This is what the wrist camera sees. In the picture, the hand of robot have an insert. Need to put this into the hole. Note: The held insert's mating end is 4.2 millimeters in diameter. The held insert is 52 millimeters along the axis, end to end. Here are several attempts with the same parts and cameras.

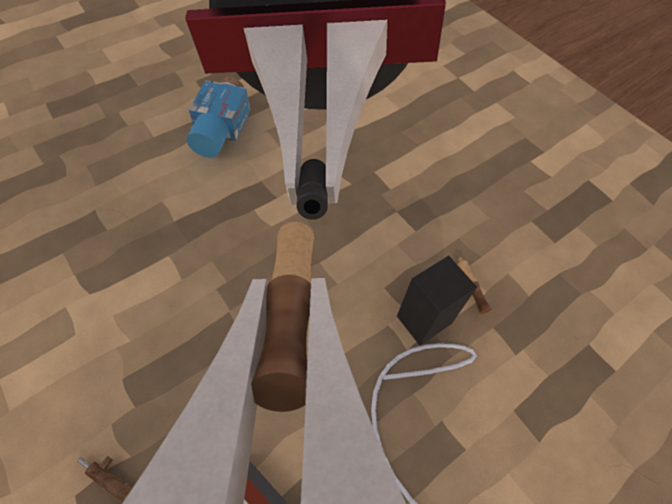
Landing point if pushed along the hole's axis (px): [298, 206]
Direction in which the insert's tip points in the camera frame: [-0.02, -0.59, 0.81]
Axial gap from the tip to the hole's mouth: 10.6 mm

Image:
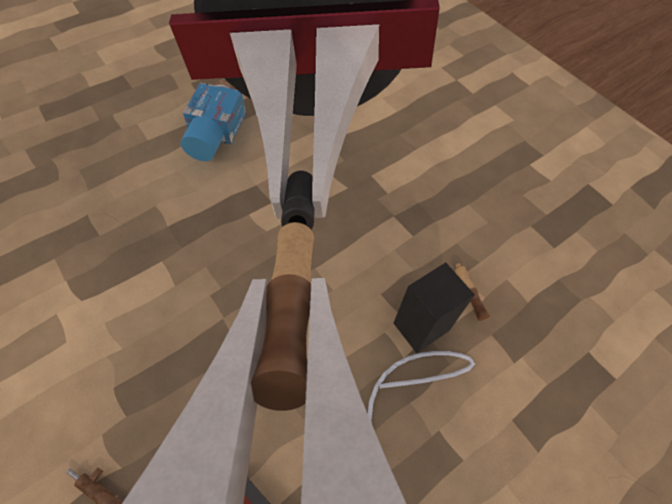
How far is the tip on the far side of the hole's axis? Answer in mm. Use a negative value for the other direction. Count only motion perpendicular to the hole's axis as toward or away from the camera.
0.0
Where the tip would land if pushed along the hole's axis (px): [297, 222]
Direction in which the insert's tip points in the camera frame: [-0.02, -0.58, 0.82]
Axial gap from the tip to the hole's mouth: 2.7 mm

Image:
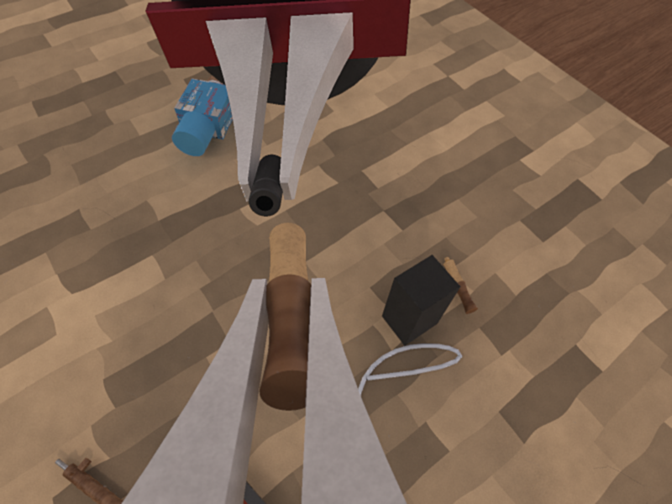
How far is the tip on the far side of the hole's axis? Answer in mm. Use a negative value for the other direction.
1.4
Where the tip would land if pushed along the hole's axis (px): [289, 212]
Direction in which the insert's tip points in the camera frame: [-0.10, -0.58, 0.81]
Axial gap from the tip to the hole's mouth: 8.1 mm

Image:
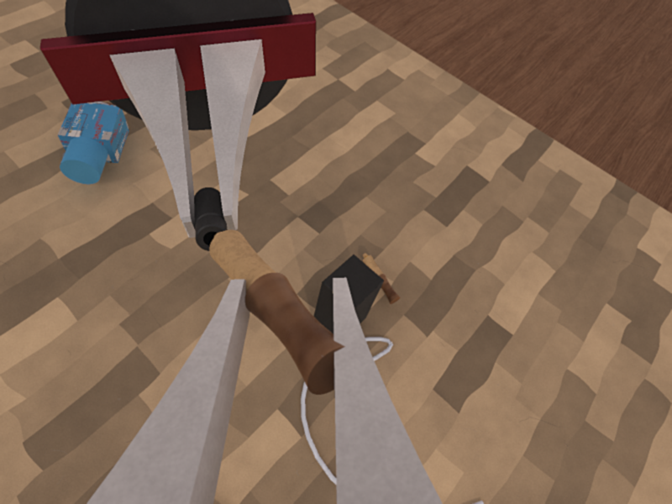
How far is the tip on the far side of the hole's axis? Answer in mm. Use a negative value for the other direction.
-5.7
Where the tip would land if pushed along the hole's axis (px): [218, 220]
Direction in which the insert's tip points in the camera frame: [-0.56, -0.48, 0.68]
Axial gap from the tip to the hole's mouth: 8.8 mm

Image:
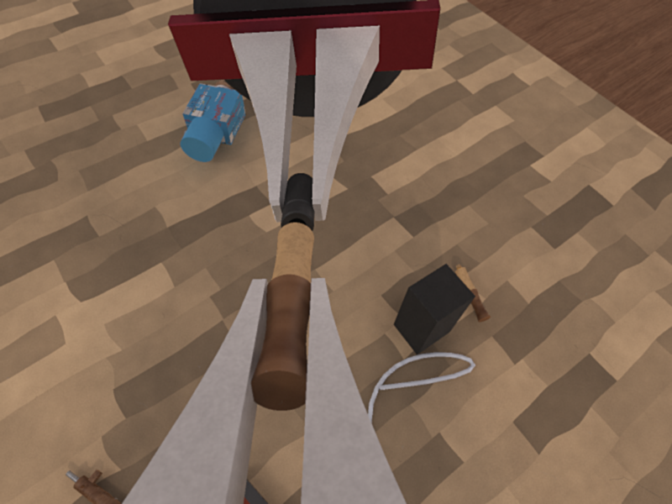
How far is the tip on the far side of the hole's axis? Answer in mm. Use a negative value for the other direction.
-0.1
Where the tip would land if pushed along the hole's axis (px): [297, 225]
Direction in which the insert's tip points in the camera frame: [-0.02, -0.58, 0.82]
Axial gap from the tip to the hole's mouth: 1.4 mm

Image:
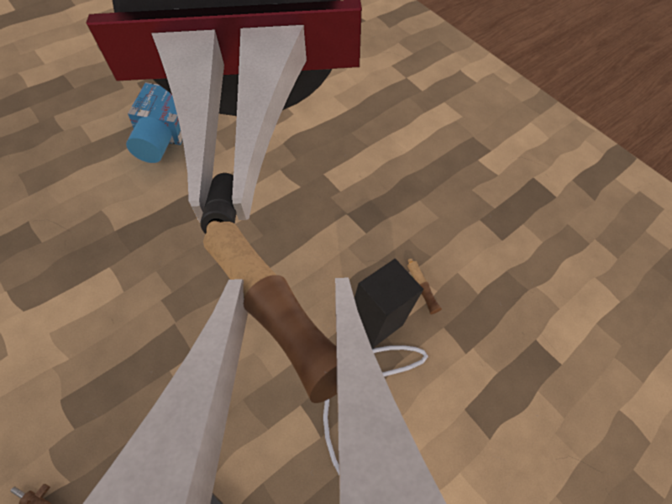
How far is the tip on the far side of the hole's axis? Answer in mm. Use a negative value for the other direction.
-3.9
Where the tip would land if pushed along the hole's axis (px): [216, 212]
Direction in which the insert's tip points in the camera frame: [-0.58, -0.58, 0.56]
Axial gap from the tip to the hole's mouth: 6.8 mm
